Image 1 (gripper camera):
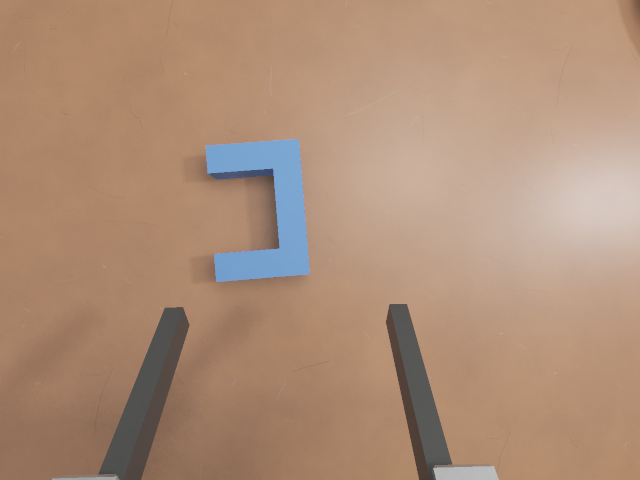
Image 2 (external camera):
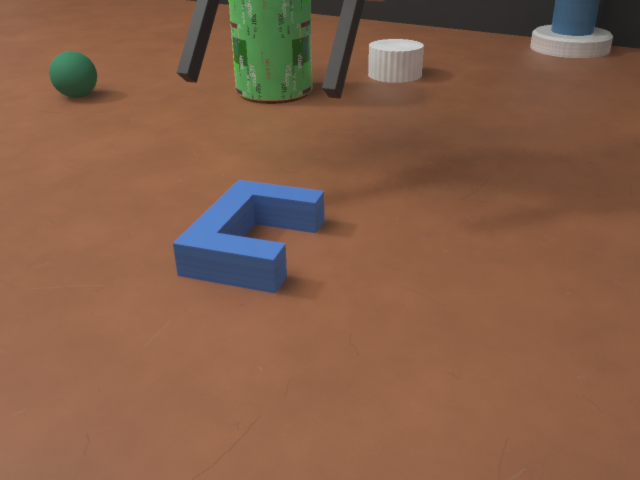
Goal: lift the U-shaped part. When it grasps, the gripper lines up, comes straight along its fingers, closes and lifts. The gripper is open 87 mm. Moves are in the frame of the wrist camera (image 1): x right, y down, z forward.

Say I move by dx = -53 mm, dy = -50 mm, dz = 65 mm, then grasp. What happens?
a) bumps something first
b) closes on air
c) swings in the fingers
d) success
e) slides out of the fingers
a

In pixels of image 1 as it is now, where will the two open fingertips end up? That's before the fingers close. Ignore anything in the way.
[140, 211] and [281, 210]

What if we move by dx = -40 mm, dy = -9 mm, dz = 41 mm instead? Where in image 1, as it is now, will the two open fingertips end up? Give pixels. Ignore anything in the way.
[141, 283] and [300, 281]

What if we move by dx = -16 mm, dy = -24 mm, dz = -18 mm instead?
[126, 263] and [354, 260]
